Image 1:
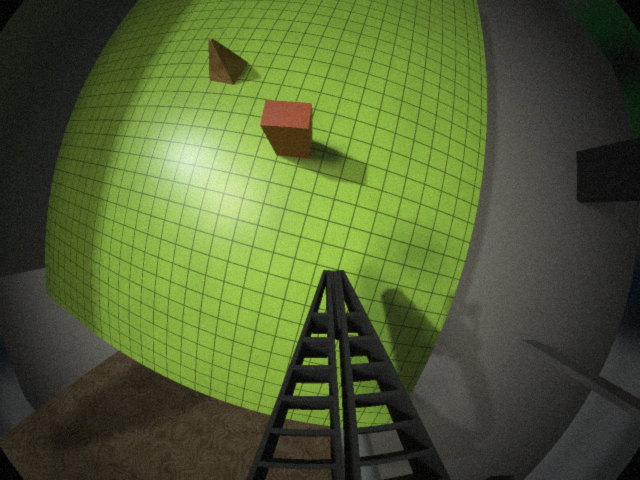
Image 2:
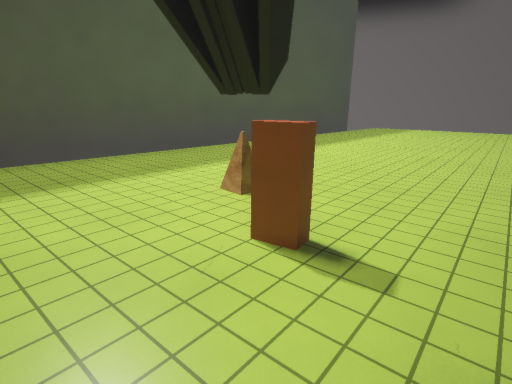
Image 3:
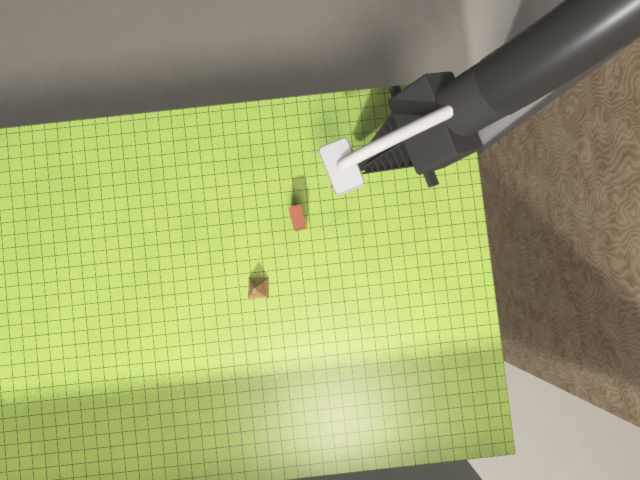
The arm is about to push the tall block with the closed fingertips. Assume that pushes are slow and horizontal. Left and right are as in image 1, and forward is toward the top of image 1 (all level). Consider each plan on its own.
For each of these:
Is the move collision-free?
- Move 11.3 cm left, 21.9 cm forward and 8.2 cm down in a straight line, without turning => No.
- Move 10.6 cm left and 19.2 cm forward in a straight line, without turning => Yes.
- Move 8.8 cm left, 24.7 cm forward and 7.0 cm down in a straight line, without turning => No.
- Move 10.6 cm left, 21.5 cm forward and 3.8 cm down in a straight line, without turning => No.
